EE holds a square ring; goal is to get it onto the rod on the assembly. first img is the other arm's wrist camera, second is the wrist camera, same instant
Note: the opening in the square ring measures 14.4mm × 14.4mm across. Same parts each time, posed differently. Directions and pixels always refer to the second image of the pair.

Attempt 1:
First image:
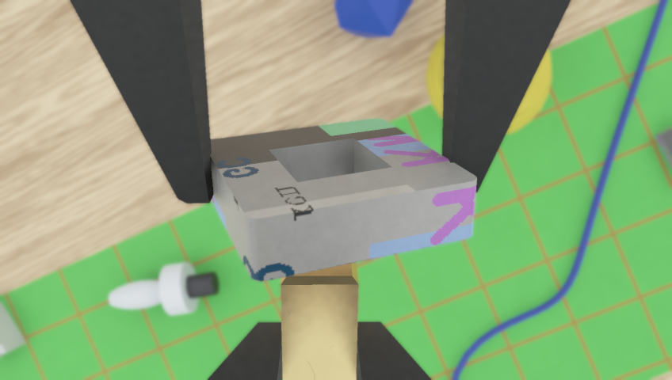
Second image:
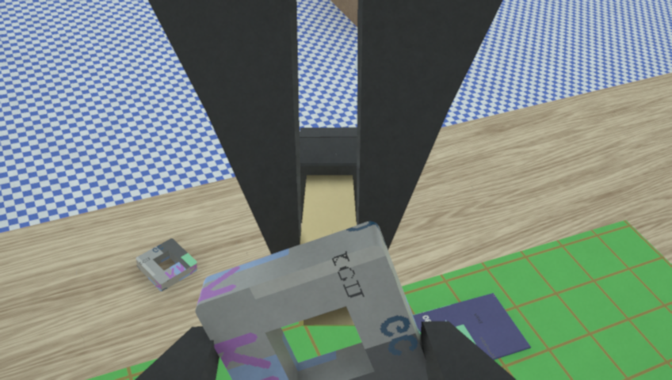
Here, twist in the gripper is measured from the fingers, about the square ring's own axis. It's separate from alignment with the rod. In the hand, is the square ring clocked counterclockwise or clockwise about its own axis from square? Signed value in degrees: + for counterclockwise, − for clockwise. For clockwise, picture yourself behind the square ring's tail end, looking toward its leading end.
+20
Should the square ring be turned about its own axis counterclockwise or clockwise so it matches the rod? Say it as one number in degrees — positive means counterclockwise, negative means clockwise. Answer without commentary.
-20
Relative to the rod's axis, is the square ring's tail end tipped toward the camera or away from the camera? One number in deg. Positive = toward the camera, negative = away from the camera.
+1
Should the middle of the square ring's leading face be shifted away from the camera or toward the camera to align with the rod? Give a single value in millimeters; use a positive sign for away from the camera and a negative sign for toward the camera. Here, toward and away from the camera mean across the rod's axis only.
+3.2
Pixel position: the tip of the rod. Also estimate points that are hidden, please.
(328,303)

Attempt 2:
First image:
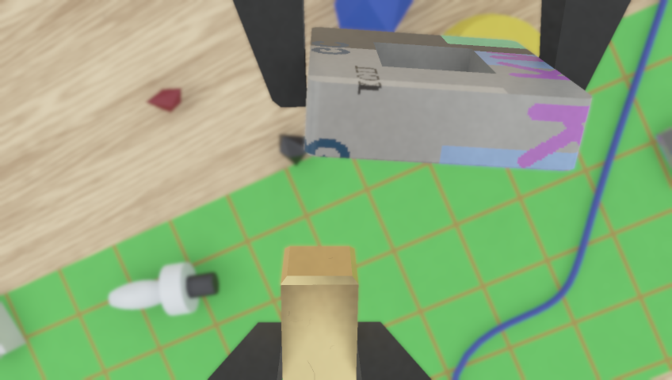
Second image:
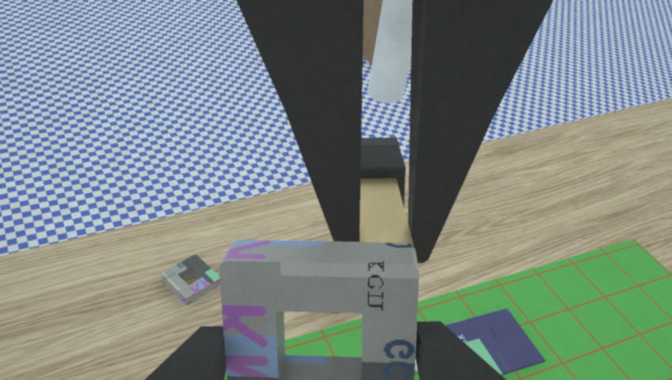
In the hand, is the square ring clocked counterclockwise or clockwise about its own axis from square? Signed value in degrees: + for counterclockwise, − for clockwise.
0
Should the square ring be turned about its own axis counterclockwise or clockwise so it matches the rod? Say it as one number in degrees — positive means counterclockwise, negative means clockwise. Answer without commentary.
0
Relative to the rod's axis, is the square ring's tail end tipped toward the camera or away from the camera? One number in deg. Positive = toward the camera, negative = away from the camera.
+3
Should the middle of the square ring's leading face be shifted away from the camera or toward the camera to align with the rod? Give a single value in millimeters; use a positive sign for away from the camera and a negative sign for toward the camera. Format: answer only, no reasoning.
+8.3
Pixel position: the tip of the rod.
(388,283)

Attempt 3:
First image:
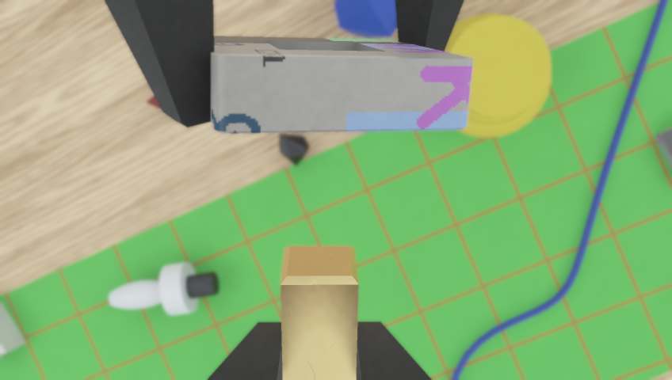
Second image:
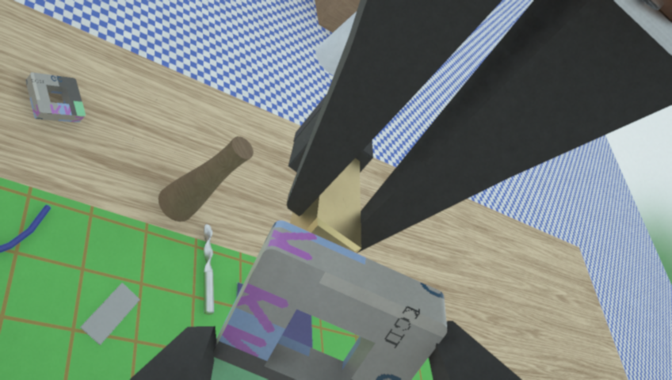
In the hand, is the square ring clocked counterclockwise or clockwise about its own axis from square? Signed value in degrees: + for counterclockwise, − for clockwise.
-25
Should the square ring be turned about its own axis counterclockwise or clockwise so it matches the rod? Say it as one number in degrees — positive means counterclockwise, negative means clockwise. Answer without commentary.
-13
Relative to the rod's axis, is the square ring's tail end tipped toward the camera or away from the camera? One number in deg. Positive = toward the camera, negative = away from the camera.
-3
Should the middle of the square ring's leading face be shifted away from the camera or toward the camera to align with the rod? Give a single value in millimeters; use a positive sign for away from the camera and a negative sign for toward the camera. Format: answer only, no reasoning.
+2.2
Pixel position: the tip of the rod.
(322,254)

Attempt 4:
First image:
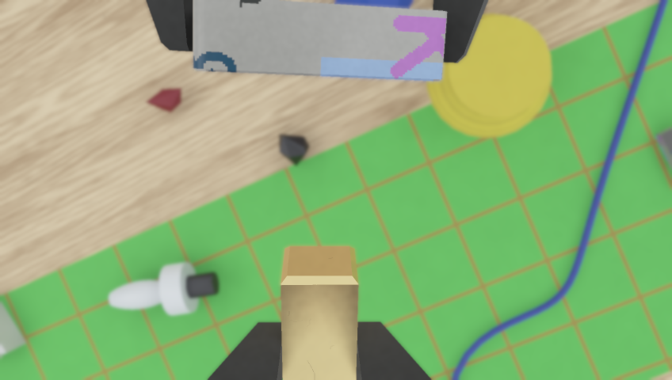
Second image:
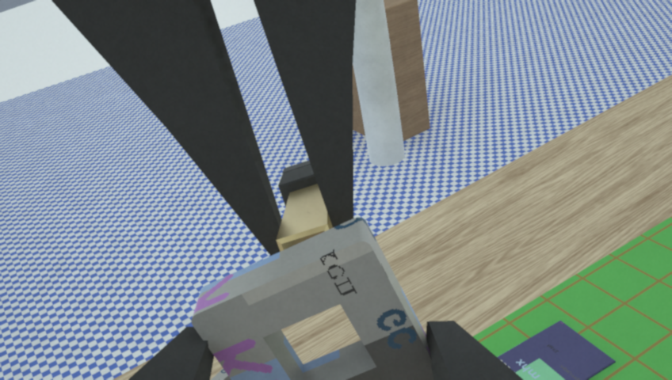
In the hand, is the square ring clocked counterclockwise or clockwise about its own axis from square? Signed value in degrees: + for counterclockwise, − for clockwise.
+26
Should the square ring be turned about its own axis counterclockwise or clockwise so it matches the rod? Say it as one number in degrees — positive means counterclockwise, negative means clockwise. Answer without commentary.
-8
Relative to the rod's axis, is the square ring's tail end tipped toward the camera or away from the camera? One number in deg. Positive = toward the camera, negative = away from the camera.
-11
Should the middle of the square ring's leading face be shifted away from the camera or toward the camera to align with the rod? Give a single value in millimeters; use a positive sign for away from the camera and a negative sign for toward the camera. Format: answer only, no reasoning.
-1.8
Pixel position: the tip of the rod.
(310,257)

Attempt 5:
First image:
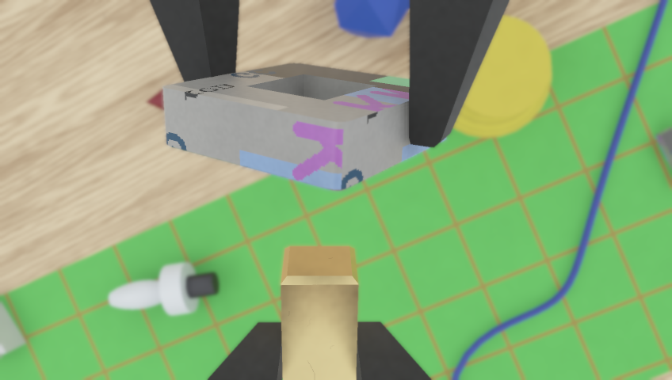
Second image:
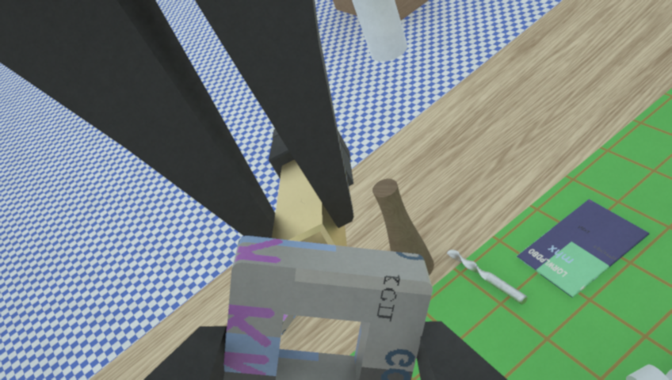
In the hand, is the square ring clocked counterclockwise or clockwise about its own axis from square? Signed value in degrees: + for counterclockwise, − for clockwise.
-8
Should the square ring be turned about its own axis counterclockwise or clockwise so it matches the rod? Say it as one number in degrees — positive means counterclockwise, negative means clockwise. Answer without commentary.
+36
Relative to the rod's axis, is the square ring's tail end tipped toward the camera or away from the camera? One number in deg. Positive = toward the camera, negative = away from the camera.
-2
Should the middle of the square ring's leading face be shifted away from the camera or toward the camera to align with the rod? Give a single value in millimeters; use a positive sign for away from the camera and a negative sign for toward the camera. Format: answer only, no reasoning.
-1.4
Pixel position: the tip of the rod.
(310,261)
